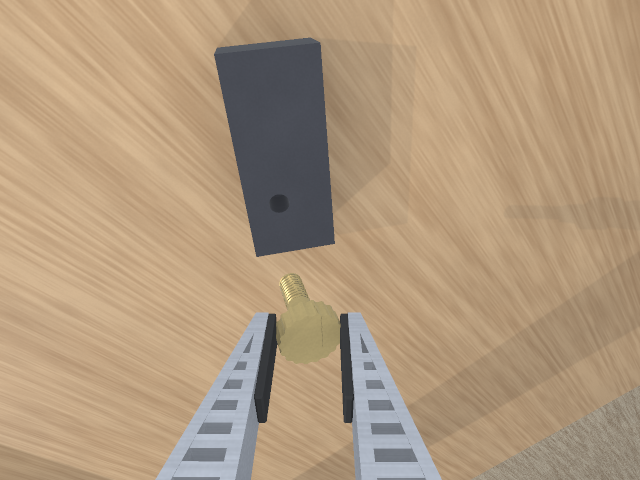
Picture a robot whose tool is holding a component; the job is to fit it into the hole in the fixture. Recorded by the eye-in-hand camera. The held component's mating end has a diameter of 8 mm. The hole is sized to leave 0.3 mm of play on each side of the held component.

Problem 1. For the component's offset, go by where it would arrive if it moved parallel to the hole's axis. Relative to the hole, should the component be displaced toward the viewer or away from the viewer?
Toward the viewer
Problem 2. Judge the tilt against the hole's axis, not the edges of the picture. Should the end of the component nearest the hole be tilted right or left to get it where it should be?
right
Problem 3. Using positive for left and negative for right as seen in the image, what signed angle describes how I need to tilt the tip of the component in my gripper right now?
-6°
